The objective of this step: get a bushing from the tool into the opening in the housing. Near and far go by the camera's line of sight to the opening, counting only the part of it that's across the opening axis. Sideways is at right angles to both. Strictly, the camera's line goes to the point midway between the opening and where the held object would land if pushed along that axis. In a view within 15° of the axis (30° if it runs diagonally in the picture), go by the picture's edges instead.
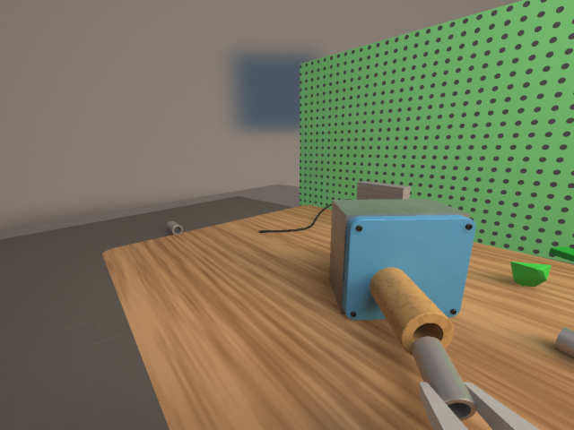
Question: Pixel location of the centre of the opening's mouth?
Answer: (427,336)

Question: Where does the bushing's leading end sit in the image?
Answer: (426,347)

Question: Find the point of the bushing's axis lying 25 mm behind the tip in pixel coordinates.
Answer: (453,404)

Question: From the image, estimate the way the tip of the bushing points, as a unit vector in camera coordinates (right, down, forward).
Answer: [0.07, -0.38, 0.92]

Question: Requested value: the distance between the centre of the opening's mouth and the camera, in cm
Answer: 15.2 cm

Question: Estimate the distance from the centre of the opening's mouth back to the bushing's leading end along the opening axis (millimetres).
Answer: 2.7 mm

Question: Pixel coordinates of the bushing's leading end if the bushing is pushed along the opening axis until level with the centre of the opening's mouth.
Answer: (423,342)

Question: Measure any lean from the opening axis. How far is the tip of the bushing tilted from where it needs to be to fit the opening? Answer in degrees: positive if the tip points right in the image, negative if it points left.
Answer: +10°

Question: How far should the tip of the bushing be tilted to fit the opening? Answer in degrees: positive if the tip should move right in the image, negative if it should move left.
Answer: -10°

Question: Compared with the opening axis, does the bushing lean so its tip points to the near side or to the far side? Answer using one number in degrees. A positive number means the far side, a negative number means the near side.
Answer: -3

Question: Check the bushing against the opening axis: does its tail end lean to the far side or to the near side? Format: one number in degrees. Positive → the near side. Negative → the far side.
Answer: -3

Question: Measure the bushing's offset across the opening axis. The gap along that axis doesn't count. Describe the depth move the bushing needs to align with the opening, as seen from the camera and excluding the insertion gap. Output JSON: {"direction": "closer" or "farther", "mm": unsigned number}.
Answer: {"direction": "closer", "mm": 2.0}

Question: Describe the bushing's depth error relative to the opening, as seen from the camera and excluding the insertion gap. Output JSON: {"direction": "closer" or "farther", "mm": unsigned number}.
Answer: {"direction": "farther", "mm": 2.0}
